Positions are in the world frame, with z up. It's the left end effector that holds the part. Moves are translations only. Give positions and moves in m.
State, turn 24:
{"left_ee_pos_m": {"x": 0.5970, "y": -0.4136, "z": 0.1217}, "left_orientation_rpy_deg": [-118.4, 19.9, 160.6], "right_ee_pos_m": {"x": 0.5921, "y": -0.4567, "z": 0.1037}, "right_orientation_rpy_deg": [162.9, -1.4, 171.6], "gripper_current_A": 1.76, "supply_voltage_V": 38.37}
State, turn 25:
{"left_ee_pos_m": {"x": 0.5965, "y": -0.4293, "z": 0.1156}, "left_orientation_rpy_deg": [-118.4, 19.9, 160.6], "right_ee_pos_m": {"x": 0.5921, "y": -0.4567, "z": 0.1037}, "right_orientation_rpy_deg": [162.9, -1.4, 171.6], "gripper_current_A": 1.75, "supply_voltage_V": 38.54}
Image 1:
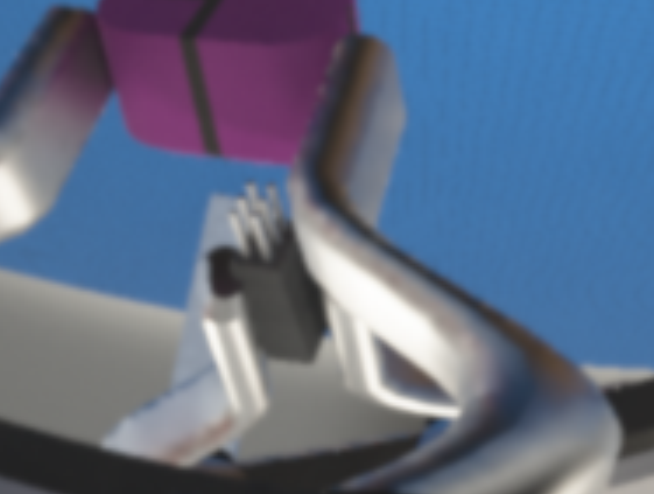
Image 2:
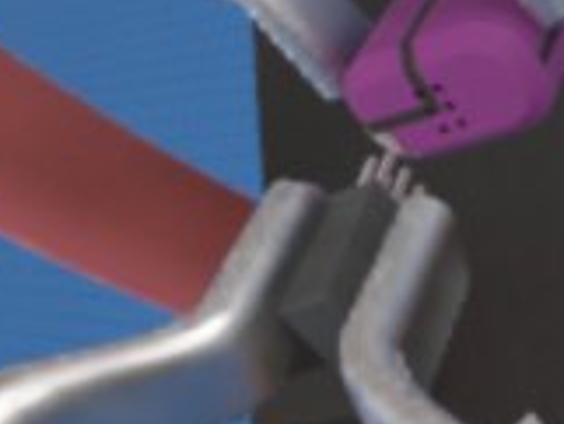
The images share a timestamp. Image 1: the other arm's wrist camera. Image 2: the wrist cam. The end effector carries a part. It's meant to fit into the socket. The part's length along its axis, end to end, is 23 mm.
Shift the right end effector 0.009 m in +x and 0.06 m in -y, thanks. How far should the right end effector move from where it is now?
{"x": 0.0090, "y": -0.0600, "z": 0.0000}
